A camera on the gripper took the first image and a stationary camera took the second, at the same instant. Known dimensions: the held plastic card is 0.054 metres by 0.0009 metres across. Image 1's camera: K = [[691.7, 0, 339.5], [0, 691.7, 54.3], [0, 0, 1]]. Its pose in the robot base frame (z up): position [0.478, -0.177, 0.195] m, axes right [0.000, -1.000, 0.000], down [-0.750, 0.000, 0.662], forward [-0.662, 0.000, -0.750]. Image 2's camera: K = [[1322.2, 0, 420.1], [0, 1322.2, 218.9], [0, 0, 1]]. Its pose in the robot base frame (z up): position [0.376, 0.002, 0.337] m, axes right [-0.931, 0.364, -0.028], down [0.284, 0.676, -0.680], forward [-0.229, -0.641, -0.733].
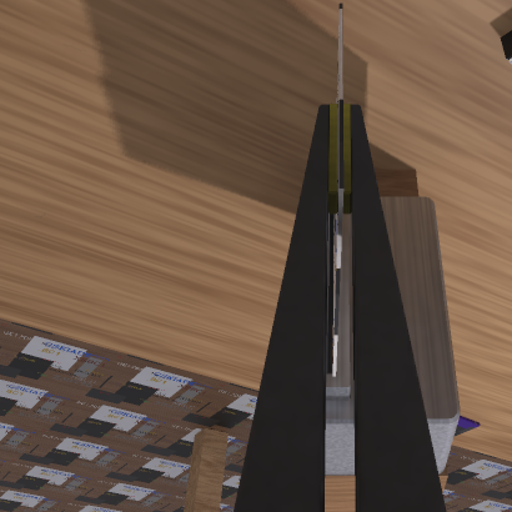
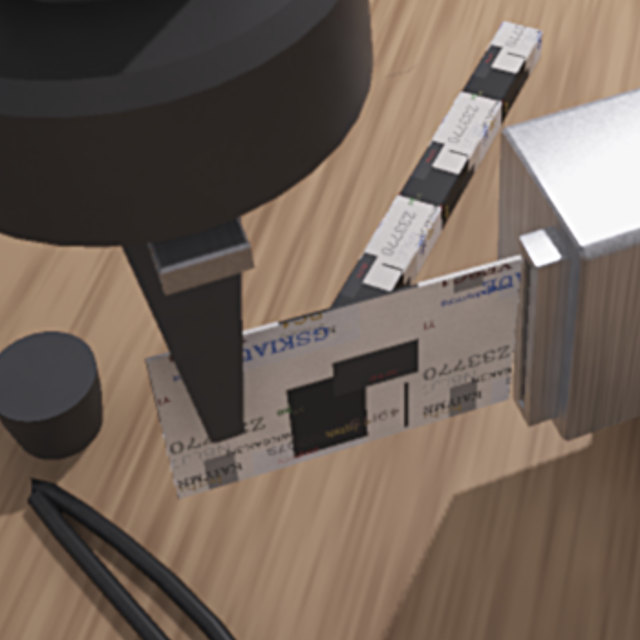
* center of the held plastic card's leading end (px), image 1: (334, 283)
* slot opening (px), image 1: (332, 280)
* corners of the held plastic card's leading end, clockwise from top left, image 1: (333, 210), (336, 210), (336, 371), (332, 371)
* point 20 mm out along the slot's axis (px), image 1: (331, 242)
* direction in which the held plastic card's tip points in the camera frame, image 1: [-0.02, 0.73, 0.69]
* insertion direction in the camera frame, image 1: [0.00, 0.75, 0.66]
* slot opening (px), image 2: (524, 337)
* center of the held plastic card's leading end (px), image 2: (514, 331)
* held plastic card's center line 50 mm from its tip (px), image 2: (315, 389)
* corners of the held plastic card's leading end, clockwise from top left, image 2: (520, 259), (522, 262), (509, 396), (508, 393)
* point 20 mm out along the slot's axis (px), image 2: (447, 363)
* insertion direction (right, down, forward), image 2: [0.93, -0.28, 0.23]
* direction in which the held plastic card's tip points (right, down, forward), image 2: [0.94, -0.25, 0.24]
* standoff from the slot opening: 2.1 mm
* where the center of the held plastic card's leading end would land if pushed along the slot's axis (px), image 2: (522, 329)
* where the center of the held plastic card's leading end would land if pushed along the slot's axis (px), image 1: (334, 287)
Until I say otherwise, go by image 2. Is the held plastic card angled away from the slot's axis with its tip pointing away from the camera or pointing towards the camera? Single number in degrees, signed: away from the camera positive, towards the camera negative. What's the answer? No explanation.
+1
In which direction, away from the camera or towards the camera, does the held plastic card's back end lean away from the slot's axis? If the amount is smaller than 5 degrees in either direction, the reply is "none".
none
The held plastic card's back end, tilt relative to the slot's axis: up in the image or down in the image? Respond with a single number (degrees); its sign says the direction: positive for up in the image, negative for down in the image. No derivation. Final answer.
+2
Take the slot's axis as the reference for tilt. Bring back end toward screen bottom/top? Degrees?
Toward screen bottom, 2°
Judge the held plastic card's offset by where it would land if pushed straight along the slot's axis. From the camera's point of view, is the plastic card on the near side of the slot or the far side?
The near side.
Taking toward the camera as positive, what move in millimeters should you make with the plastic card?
-1.4 mm
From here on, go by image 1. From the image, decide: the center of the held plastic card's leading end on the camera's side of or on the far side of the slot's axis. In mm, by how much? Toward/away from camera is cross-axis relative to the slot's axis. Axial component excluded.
camera's side, 2.4 mm
